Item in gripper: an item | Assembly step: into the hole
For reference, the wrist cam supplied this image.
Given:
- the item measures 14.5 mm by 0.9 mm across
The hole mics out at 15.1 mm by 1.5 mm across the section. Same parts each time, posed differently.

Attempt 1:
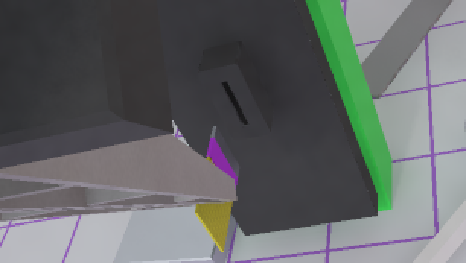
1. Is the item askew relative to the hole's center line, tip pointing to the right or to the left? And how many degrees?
0°

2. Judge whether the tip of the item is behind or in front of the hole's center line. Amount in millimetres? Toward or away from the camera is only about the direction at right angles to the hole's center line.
0.0 mm

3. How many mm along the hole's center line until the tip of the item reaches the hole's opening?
15.6 mm

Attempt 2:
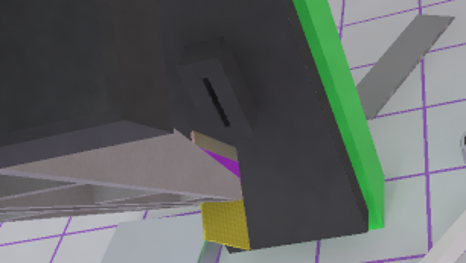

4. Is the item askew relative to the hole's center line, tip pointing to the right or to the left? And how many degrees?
left, 20°

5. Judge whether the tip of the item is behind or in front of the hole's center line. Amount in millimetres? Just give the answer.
behind, 2.4 mm

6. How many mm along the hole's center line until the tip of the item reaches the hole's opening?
10.7 mm

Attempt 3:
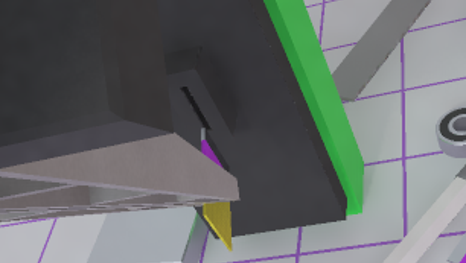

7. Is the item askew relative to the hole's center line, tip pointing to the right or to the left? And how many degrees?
left, 10°

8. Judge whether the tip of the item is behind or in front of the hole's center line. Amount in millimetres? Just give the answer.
in front, 2.5 mm

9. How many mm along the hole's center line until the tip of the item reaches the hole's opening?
14.2 mm

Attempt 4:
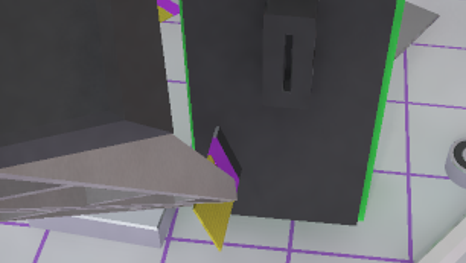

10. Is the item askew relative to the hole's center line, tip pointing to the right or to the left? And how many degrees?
right, 2°

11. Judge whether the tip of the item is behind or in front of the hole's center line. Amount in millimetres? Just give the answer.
behind, 27.6 mm

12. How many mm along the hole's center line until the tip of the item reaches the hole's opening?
0.9 mm

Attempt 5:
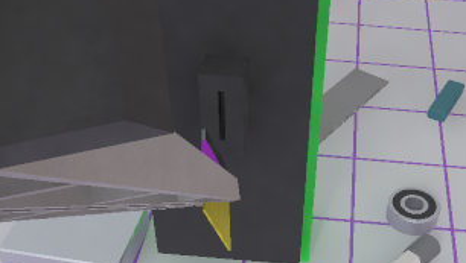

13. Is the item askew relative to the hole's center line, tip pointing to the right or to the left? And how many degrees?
left, 10°

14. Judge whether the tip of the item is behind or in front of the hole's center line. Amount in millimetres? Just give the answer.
behind, 2.9 mm

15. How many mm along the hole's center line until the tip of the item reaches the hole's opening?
9.8 mm

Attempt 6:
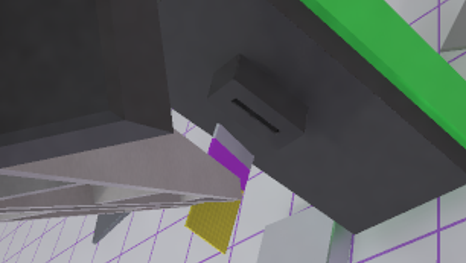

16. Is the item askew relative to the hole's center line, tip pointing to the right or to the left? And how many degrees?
right, 4°

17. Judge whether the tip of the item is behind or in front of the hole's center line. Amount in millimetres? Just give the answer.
in front, 2.4 mm

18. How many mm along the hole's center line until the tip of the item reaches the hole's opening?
11.3 mm

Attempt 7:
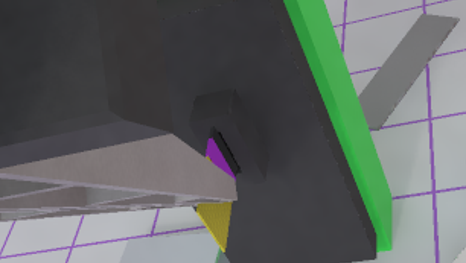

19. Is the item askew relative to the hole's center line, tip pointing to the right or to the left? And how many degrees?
left, 2°

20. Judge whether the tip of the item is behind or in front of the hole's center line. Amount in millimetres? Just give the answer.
in front, 2.1 mm

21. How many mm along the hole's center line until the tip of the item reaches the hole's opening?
0.2 mm

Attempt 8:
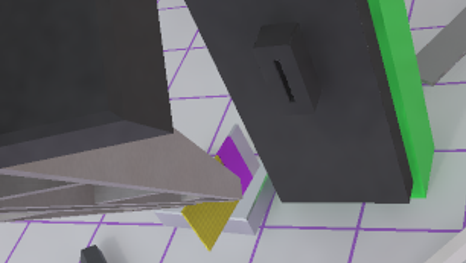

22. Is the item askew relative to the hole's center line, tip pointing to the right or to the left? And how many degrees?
right, 8°

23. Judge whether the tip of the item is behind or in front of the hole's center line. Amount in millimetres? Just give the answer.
in front, 4.8 mm

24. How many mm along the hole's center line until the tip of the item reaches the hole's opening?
28.9 mm
